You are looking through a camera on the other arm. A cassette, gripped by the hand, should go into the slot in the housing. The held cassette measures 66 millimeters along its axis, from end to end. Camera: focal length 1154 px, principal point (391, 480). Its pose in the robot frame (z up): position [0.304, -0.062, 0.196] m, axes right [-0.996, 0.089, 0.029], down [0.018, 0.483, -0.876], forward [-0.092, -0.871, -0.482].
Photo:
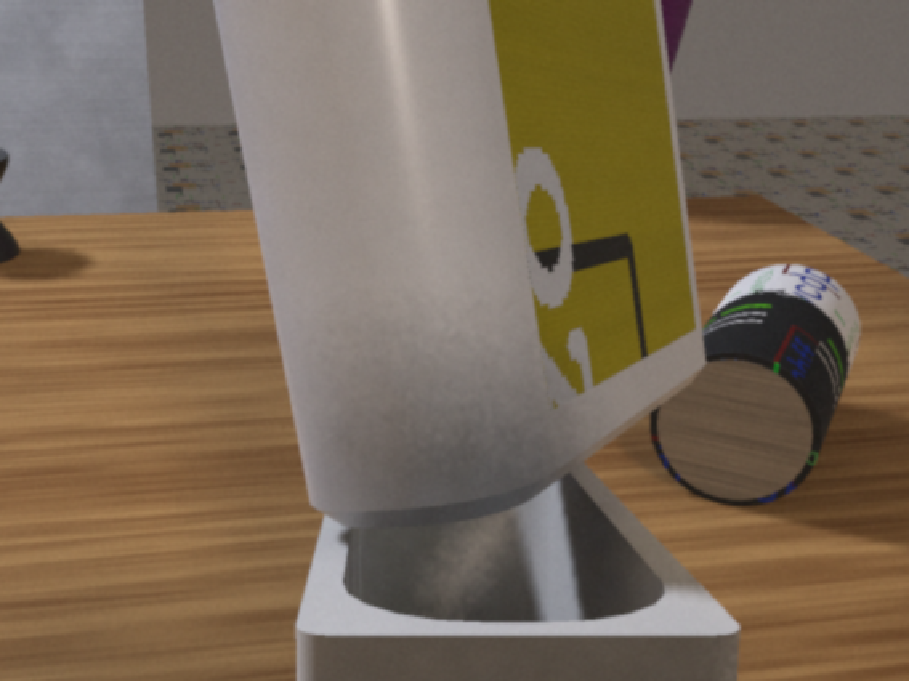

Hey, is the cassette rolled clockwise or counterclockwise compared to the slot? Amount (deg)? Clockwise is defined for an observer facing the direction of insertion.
clockwise, 27 degrees

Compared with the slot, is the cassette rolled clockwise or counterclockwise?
clockwise
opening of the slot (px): (475, 502)

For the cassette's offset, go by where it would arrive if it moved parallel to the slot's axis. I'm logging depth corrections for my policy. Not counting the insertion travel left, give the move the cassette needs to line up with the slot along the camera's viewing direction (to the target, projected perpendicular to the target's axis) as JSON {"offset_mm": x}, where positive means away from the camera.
{"offset_mm": -8.7}

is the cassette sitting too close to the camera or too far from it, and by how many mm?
too far from the camera, 8.7 mm

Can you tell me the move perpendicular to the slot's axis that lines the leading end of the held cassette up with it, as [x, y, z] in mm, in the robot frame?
[7.0, 7.1, 2.3]
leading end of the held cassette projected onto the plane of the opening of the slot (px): (546, 481)

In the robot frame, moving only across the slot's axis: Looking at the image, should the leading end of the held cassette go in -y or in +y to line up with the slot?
+y
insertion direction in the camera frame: [0.00, 0.98, 0.19]
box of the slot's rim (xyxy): [343, 442, 663, 622]

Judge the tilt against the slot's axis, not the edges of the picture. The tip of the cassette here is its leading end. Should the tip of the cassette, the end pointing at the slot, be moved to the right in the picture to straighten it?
No
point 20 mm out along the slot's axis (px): (478, 221)

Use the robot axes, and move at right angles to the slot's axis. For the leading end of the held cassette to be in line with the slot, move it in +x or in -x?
+x
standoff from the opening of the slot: 0.37 cm
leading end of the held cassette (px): (547, 436)
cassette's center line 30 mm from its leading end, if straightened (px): (557, 36)
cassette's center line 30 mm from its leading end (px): (487, 43)
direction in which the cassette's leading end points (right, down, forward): [0.17, 0.97, 0.18]
